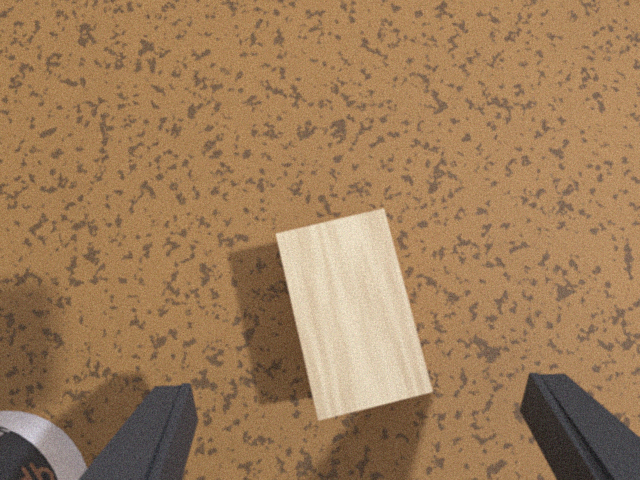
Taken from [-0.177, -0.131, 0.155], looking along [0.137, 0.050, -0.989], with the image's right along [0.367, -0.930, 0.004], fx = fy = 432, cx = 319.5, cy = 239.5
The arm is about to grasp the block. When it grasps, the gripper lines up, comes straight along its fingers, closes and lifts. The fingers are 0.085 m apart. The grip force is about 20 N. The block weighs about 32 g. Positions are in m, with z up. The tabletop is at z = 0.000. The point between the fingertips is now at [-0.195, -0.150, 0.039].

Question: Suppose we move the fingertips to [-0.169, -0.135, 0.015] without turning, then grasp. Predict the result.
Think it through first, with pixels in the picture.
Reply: Open fingertips: [206, 289] and [469, 281]
Their height above the table: 0.015 m
Way in: clear.
The fingers overlap it by 0.024 m from their tips.
Width at the pads: 0.037 m
Once gripped, the pads press on it head-on.
Weight: about 32 g
Center of mass: [348, 309]
The pads can hold that.
Answer: It's held firmly, and lifts cleanly.

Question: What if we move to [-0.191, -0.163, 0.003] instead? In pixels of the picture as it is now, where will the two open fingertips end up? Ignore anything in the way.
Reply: [266, 381] and [515, 373]
